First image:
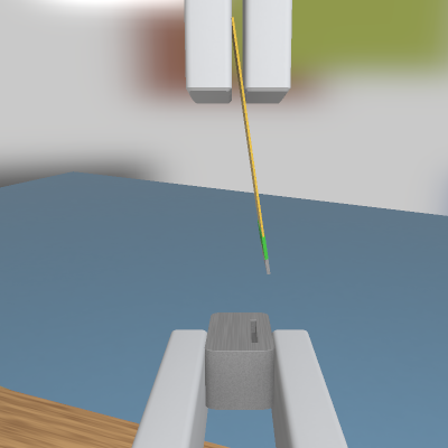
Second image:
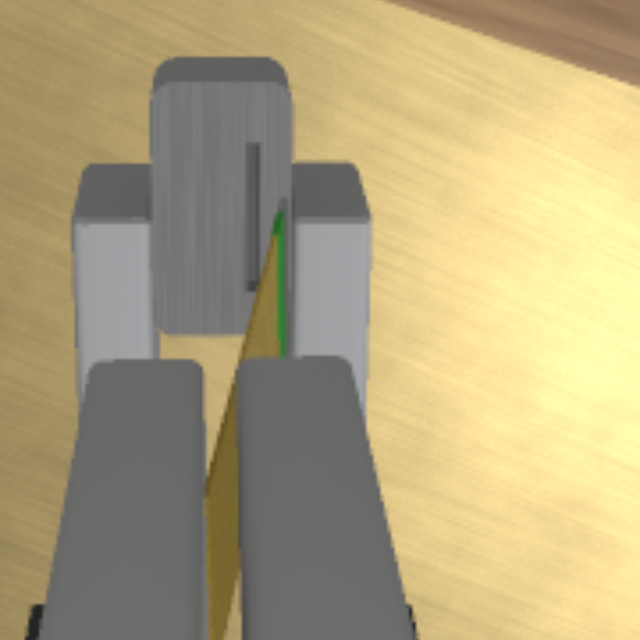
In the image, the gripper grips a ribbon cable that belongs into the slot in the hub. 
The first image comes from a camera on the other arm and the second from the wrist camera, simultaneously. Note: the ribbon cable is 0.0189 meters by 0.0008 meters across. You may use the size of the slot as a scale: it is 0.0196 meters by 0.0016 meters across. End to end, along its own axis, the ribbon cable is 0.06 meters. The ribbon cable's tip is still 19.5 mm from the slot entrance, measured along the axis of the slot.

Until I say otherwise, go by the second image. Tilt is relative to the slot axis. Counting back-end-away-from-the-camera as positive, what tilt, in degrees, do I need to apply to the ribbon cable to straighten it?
-6.6 degrees
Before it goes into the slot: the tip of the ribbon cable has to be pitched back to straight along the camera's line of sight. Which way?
Away from the lens
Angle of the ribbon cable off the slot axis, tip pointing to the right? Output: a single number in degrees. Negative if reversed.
9.5
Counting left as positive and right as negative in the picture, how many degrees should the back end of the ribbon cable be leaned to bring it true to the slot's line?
-9.5°
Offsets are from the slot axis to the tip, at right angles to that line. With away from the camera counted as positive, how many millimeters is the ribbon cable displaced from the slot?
0.9 mm
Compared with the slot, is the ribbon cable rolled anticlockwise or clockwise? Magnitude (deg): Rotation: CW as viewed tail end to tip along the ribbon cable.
0.9° anticlockwise
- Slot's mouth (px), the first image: (253, 330)
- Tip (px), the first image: (266, 262)
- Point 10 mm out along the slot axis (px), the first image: (254, 296)
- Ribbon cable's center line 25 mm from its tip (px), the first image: (253, 171)
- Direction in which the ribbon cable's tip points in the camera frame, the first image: [0.15, 0.93, 0.32]
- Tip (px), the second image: (285, 272)
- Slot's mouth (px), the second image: (252, 219)
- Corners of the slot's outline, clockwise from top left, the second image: (246, 144), (259, 144), (258, 291), (246, 291)
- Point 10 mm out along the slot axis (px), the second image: (255, 243)
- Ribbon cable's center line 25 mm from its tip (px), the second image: (259, 380)
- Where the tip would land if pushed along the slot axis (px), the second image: (277, 223)
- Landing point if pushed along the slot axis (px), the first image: (265, 330)
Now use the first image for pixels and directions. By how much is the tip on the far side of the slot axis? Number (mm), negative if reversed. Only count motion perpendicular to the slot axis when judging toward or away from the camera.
-0.4
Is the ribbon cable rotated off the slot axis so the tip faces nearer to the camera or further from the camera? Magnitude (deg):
8.0° further
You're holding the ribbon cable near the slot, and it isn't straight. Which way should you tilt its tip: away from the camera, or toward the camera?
toward
